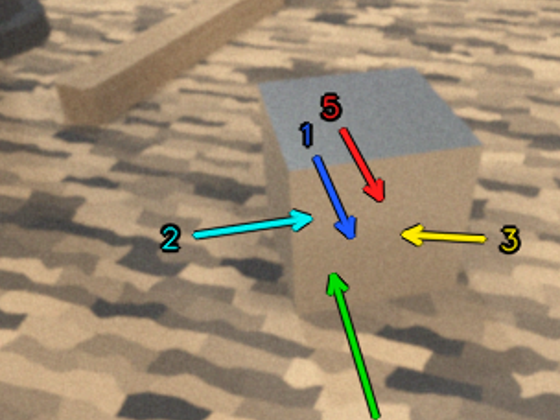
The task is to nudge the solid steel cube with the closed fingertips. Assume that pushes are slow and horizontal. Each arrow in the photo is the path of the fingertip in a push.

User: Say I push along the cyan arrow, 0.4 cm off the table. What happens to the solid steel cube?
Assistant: It slides, and turns clockwise by about 25° (seen from above).

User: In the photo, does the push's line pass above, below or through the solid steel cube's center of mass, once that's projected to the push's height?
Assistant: Above it

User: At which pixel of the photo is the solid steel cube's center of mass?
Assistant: (357, 186)

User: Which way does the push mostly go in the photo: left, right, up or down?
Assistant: right

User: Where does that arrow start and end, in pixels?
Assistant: From (196, 235) to (308, 218)
